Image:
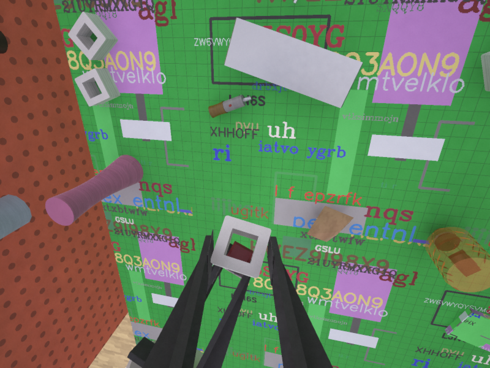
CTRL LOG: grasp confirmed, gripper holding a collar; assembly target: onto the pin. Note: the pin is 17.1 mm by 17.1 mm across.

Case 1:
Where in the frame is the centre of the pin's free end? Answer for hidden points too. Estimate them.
(239, 256)

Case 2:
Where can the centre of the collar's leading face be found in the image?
(241, 248)

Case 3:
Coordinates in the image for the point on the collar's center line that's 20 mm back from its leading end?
(241, 245)

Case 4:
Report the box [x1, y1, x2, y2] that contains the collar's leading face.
[212, 221, 268, 278]

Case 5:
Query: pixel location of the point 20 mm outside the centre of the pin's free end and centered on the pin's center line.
(239, 253)

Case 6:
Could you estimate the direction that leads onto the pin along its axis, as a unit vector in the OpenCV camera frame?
[-0.01, 0.35, 0.94]

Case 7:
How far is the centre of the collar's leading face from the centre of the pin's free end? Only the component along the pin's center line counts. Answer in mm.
Can't tell exactly from nearly end-on: roughly 0 to 10 mm. A look from the side would settle it.

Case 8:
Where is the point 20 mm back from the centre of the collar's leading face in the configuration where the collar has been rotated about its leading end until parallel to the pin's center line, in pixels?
(241, 245)

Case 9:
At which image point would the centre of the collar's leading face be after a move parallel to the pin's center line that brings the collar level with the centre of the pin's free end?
(241, 249)

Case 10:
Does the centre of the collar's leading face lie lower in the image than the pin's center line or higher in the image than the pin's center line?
Higher

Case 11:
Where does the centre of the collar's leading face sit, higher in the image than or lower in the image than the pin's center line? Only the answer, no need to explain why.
Higher

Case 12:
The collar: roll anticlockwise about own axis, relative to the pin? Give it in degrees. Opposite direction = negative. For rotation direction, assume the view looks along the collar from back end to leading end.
+11.3

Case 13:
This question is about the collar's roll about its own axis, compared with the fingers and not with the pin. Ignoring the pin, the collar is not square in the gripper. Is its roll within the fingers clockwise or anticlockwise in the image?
Clockwise

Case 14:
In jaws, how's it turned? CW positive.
+16.4°
